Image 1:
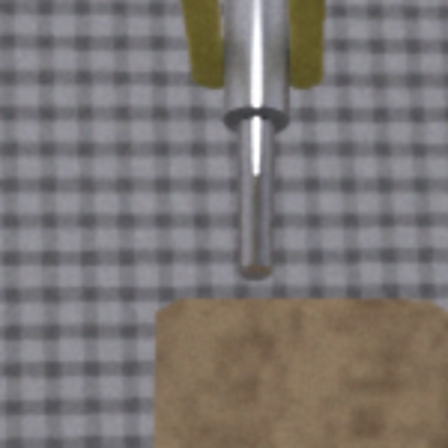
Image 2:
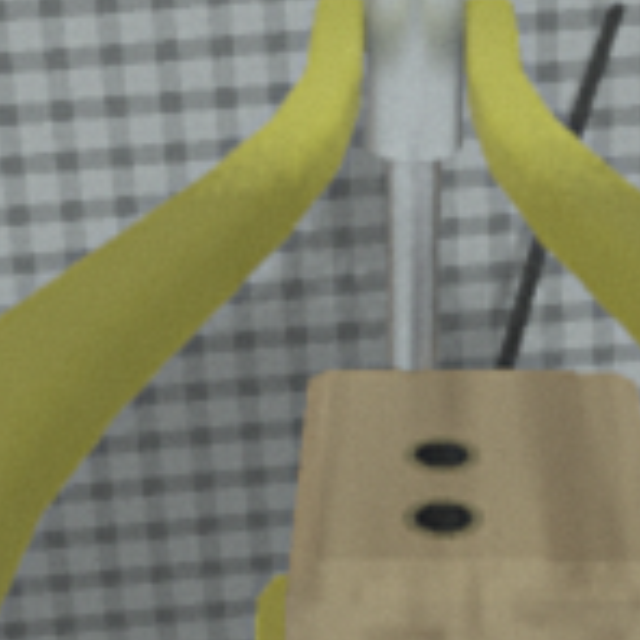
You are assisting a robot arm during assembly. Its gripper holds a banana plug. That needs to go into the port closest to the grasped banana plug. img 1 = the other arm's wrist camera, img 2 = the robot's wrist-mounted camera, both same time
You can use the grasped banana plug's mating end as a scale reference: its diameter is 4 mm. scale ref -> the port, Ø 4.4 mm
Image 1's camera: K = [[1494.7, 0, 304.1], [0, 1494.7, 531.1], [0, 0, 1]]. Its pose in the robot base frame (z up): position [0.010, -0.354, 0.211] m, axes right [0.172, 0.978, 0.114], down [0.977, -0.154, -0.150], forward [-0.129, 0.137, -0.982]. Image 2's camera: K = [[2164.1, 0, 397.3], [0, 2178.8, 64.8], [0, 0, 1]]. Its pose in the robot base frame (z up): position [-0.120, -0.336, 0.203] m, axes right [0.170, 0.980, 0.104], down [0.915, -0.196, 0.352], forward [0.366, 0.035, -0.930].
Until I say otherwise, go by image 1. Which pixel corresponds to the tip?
(255, 276)

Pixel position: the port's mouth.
(276, 348)

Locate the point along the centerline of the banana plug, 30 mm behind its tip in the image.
(256, 21)

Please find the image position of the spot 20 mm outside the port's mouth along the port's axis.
(277, 173)

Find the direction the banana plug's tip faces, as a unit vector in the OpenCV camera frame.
[0.00, 0.98, -0.19]

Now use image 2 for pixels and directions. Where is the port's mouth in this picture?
(441, 455)

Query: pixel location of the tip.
(412, 365)

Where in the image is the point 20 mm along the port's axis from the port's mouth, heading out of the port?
(444, 215)

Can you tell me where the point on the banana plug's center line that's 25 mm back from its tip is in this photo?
(414, 53)

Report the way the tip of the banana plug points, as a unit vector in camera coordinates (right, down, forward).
[0.00, 0.95, 0.32]

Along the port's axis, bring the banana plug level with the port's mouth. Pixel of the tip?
(411, 457)

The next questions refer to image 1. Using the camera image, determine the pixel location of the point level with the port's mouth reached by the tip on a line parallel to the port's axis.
(254, 347)
